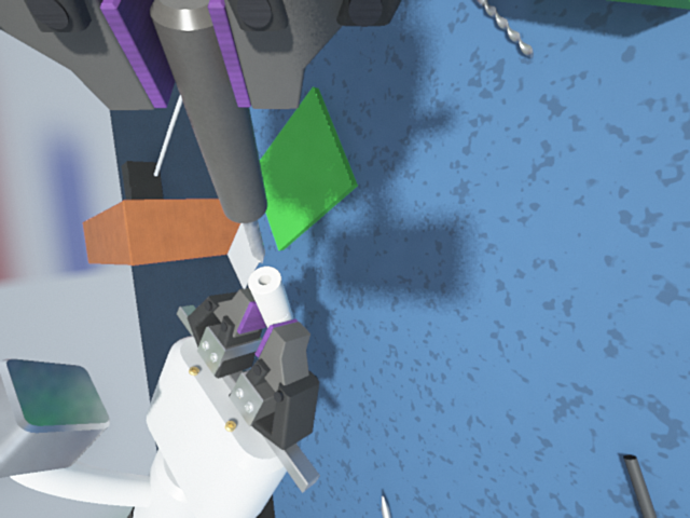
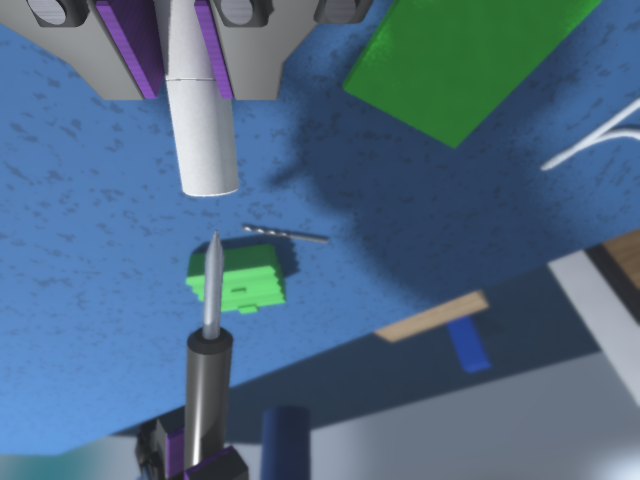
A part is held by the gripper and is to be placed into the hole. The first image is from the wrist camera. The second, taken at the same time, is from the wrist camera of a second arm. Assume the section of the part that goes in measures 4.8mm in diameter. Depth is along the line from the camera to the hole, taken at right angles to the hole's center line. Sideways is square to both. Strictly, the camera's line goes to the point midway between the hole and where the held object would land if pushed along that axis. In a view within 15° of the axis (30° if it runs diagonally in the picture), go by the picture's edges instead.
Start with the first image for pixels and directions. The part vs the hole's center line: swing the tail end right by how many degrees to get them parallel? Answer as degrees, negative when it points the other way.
-2
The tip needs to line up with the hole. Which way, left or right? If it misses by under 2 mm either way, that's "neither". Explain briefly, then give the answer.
Tip at (261, 262), hole at (264, 279)
Gap along the axis ≈ 10.8 mm
Pushed straight in, it lands at (267, 278)
Its miss has a component of 3.1 px right
Scale that way ≈ 2.59 px/mm
Offset = 3.1 / 2.59 = 1.2 mm
=> neither
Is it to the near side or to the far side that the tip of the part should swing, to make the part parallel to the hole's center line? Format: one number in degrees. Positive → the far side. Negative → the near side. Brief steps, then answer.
If it were straight, the part would be seen about 39° from end-on
It's seen about 30° from end-on
Its tail end leans 39 - 30 = 9° to the near side, so its tip points to the far side
=> -9
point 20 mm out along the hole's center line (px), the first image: (252, 247)
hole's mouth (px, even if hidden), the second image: (211, 189)
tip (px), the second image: (216, 230)
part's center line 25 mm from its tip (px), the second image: (211, 313)
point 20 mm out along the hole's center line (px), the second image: (220, 265)
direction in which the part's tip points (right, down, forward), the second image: [0.16, -0.92, -0.36]
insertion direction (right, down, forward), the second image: [0.00, -0.93, -0.37]
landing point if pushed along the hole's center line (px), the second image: (211, 188)
